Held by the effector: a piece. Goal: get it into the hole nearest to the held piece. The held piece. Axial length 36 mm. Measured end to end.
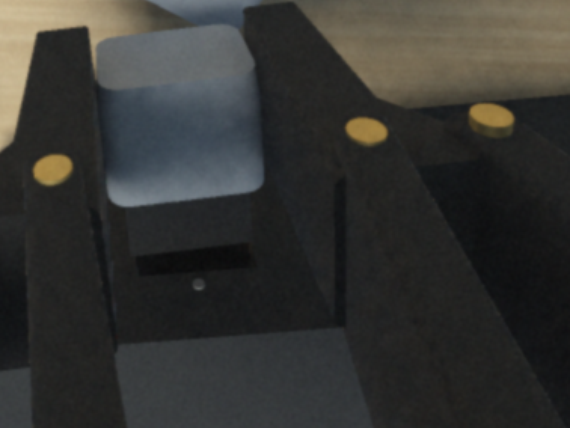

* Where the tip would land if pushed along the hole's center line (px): [188, 254]
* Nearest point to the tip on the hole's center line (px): [189, 213]
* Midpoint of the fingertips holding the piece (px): [170, 74]
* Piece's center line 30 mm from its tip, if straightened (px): [174, 86]
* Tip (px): [186, 223]
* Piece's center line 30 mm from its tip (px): [174, 86]
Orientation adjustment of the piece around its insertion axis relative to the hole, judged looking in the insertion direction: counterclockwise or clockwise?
clockwise
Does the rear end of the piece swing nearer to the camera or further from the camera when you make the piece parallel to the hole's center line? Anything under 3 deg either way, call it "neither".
neither
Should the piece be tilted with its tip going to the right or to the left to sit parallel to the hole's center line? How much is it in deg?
0 deg
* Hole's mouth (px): [192, 244]
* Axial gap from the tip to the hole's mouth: 7.4 mm
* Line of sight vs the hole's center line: 45 deg
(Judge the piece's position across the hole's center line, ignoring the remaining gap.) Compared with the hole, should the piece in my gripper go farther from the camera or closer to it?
It should go farther from the camera.
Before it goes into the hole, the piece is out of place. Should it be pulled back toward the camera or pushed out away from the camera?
Pushed out
